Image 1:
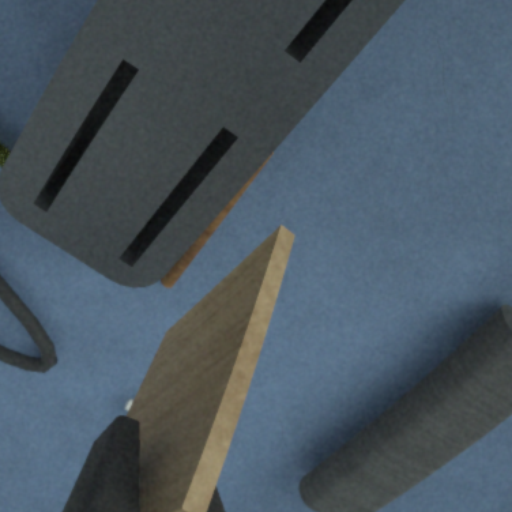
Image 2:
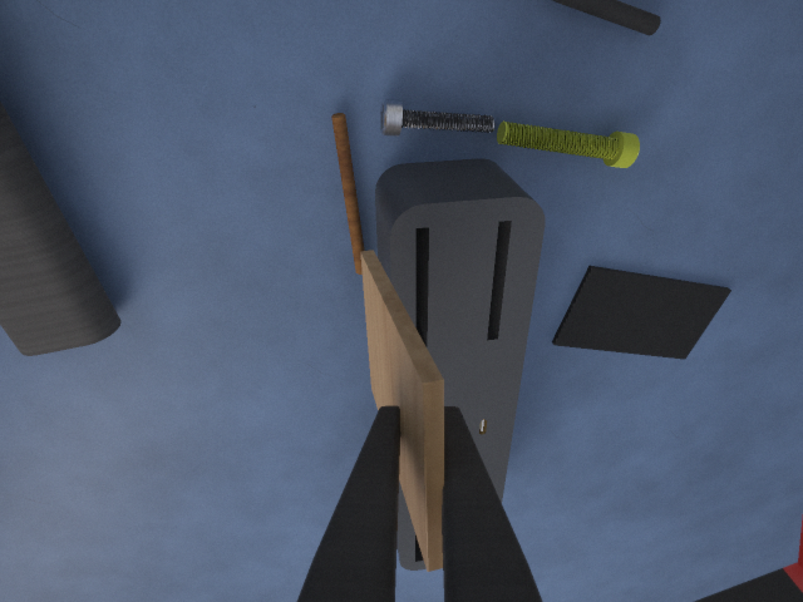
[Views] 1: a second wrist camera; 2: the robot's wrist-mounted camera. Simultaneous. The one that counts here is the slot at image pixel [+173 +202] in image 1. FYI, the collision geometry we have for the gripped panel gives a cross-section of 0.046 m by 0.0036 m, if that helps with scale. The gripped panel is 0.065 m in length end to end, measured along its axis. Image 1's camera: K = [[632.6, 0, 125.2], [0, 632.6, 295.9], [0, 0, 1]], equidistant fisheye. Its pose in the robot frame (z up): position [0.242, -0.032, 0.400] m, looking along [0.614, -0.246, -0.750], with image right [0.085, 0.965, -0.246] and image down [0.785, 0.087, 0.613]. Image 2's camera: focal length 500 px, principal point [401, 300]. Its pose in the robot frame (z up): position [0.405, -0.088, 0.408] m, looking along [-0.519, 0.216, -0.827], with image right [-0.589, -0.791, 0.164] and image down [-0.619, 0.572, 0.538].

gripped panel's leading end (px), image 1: [224, 288]
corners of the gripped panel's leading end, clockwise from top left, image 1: [166, 331], [281, 223], [295, 234], [178, 339]
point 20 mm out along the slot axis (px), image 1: [156, 249]
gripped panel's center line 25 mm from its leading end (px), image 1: [191, 369]
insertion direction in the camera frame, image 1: [0.25, -0.61, 0.75]
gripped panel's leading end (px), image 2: [372, 323]
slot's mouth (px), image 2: [422, 292]
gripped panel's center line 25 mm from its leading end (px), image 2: [389, 368]
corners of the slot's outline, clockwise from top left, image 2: [415, 228], [429, 227], [427, 347], [415, 348]
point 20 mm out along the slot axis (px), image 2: [435, 327]
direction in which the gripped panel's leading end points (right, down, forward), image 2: [-0.23, -0.42, 0.88]
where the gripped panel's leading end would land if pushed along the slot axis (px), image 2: [366, 294]
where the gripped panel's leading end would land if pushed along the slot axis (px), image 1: [232, 248]
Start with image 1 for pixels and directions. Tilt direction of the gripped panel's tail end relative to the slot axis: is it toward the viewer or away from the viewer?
away
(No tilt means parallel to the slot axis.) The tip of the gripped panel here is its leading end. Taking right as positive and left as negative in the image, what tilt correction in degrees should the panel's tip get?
-6°
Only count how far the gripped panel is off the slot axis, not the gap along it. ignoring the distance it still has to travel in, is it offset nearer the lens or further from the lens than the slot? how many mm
further from the lens, 8.0 mm
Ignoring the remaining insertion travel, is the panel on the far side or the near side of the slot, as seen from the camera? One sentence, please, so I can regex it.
It is on the far side.
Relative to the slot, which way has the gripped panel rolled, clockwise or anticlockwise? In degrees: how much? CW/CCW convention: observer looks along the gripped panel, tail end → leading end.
0 degrees
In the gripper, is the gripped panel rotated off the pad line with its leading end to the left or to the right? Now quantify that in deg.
15 degrees right
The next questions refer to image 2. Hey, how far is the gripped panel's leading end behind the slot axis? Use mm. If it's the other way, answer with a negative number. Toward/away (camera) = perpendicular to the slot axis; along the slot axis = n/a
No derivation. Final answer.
-5.2
